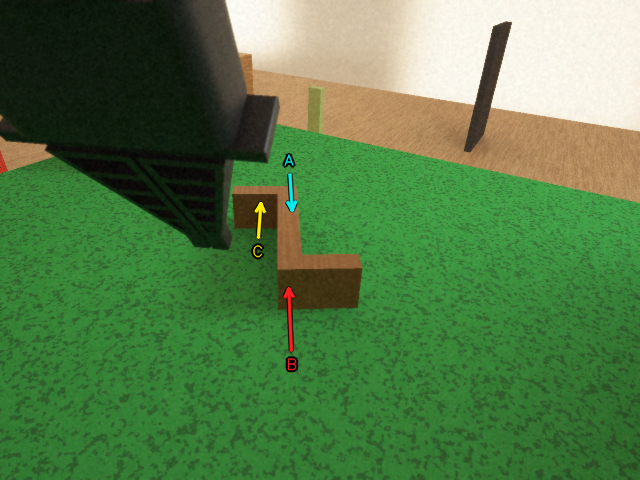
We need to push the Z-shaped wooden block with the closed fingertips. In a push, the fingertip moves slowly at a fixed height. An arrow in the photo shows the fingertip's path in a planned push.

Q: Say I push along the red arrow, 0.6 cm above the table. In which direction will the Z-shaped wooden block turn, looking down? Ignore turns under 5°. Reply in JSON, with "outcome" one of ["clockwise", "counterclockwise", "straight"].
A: {"outcome": "straight"}
